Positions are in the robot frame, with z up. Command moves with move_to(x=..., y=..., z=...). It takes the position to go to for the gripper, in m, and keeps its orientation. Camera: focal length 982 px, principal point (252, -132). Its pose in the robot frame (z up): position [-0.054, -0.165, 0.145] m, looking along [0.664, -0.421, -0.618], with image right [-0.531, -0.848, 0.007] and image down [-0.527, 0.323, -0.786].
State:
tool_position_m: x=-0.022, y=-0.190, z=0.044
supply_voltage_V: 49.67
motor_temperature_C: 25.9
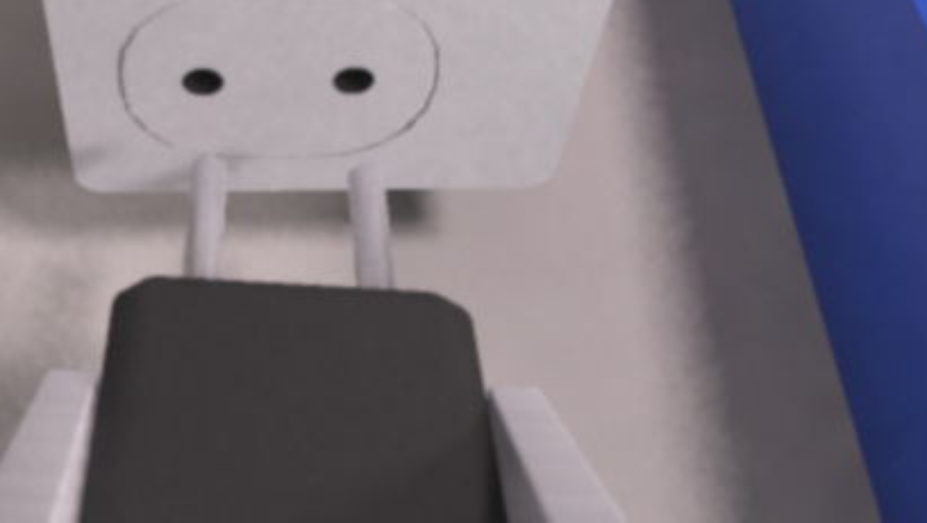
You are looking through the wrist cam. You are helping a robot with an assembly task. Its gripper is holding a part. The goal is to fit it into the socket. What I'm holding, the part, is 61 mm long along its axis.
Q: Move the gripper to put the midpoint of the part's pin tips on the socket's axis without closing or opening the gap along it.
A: move_to(x=-0.022, y=-0.189, z=0.049)
